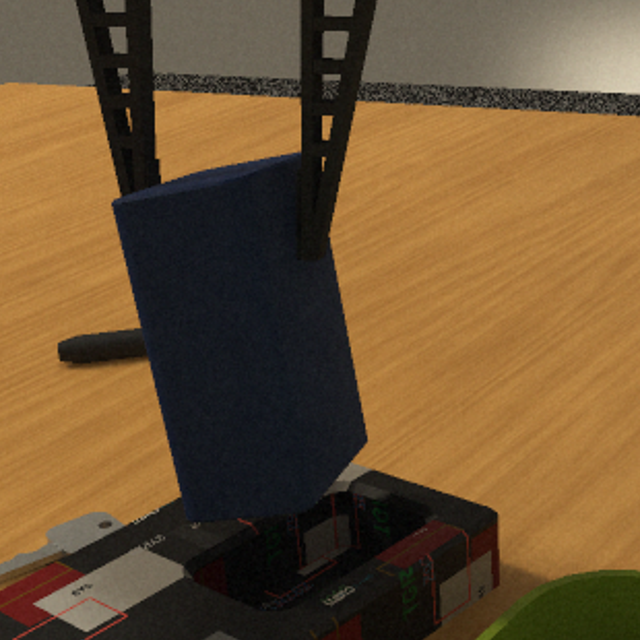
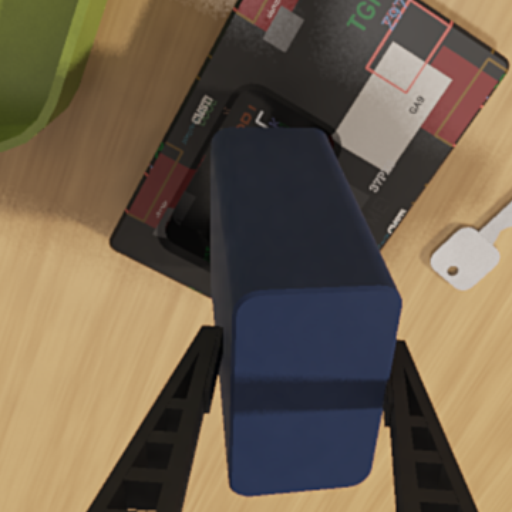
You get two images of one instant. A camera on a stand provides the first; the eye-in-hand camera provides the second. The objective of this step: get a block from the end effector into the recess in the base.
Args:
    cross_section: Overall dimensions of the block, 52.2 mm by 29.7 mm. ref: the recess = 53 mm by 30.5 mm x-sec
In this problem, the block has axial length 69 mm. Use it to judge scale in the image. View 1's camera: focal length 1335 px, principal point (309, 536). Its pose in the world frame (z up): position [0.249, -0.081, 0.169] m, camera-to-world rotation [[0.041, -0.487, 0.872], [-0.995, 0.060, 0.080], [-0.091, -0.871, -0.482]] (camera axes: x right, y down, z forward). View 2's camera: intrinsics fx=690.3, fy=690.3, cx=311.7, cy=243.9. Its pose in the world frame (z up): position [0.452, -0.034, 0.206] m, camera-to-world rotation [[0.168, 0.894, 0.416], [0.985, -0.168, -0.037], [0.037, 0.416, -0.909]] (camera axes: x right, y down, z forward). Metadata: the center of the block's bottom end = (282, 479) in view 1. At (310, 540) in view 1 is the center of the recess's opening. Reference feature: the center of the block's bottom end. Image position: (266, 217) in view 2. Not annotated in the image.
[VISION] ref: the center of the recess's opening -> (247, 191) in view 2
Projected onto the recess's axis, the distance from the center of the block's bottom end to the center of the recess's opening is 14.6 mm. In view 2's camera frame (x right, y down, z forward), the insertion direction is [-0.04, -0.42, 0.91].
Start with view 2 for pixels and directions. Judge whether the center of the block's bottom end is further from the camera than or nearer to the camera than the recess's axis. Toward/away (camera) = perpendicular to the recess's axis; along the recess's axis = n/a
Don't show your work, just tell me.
further

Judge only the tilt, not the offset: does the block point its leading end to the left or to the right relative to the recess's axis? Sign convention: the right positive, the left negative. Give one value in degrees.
-8.9

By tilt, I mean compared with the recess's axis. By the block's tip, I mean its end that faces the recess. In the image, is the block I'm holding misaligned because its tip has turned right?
No

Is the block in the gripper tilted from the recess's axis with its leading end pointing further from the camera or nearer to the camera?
nearer

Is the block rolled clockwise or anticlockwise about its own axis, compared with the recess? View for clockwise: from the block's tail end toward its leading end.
anticlockwise

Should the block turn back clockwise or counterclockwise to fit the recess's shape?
clockwise

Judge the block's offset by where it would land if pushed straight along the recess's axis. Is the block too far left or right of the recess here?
right

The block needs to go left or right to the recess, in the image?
Left
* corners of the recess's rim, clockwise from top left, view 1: (181, 569), (339, 480), (434, 512), (277, 611)
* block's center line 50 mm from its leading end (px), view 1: (236, 261)
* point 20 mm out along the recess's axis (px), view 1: (302, 462)
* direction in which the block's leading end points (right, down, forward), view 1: [0.19, 0.93, 0.32]
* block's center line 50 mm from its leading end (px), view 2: (294, 338)
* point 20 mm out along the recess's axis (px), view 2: (243, 217)
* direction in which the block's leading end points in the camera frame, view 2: [-0.17, -0.54, 0.83]
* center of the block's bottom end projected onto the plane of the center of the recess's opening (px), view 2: (267, 198)
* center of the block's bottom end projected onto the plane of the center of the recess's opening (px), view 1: (288, 535)

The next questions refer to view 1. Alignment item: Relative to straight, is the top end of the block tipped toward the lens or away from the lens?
The top end is tipped 10.2° away from the lens.

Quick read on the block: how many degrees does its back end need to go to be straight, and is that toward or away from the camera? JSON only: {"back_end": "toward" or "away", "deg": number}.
{"back_end": "toward", "deg": 10.2}

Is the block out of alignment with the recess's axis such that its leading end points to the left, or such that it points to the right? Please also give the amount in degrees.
right, 5.4°

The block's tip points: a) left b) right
b
